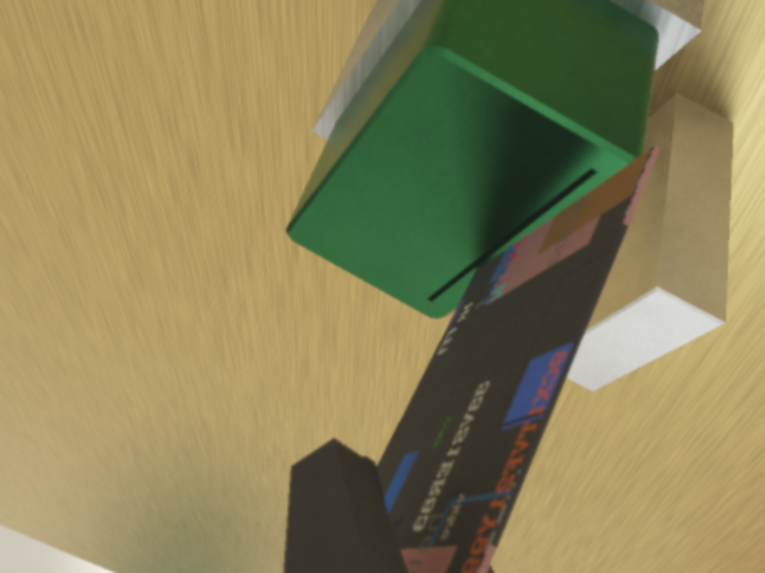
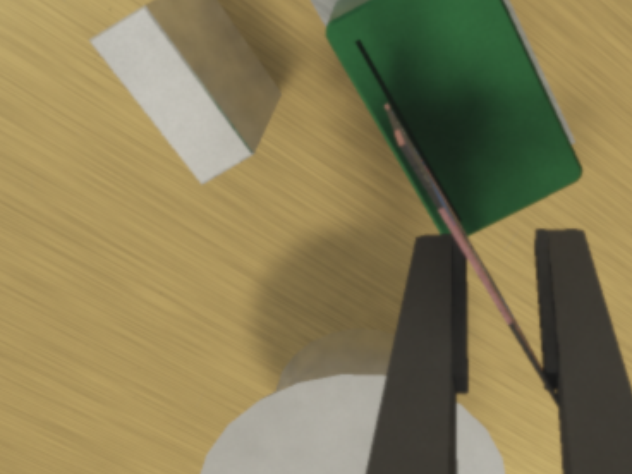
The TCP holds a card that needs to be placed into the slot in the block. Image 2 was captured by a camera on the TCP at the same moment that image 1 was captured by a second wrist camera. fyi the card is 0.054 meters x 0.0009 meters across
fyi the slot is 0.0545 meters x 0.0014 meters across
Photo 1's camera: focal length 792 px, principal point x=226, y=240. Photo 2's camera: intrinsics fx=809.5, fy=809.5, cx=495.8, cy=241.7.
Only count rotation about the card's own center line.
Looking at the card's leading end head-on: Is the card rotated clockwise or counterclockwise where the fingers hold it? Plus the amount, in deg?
clockwise, 27°
